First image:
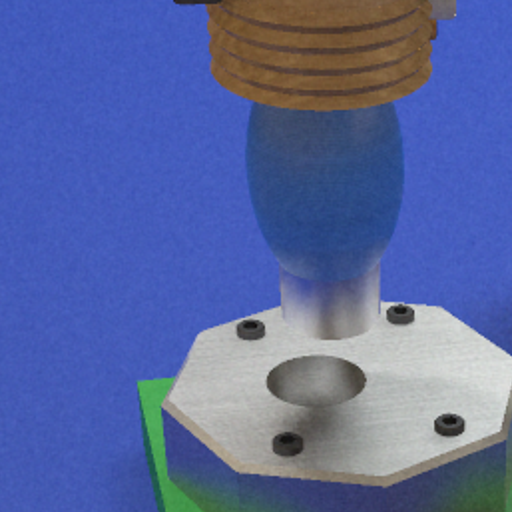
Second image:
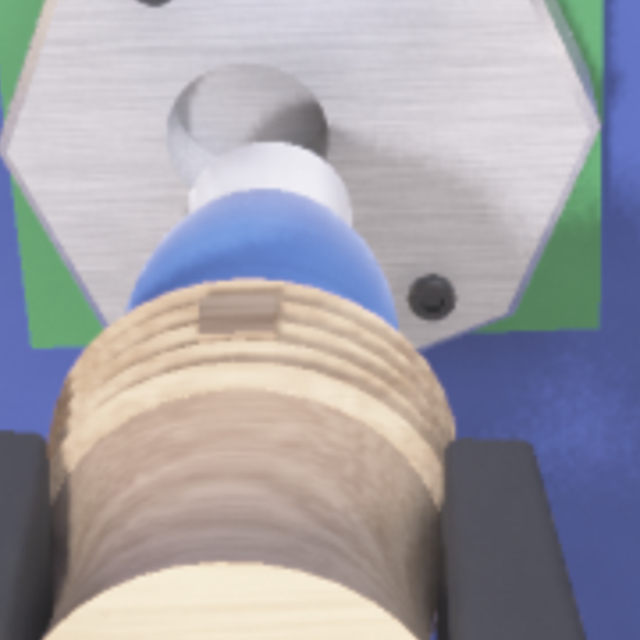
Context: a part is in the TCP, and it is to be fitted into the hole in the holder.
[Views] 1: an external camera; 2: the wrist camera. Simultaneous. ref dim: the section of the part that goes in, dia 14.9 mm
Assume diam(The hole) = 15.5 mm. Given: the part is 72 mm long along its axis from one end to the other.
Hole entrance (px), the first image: [316, 380]
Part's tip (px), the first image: [331, 316]
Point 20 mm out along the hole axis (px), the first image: [311, 265]
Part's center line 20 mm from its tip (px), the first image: [326, 195]
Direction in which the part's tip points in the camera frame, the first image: [-0.06, 0.79, 0.61]
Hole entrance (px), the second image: [247, 137]
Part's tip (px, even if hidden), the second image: [269, 211]
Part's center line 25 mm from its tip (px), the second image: [260, 355]
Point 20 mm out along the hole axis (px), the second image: [238, 237]
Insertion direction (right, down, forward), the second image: [-0.01, -0.45, 0.89]
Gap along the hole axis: 12.0 mm
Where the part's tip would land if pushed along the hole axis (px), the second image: [273, 153]
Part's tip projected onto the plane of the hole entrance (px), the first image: [333, 384]
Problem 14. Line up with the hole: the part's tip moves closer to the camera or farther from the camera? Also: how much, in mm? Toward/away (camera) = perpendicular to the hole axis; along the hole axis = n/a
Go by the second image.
1.4 mm closer
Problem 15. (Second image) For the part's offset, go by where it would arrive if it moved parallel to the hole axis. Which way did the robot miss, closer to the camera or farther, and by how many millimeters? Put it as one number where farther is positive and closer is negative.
+1.4 mm
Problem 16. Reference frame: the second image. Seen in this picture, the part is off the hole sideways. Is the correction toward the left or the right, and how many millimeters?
Toward the left, 2.6 mm
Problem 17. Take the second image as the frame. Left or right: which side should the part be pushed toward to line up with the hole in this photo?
left
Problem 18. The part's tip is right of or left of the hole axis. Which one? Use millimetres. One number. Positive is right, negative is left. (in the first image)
2.7
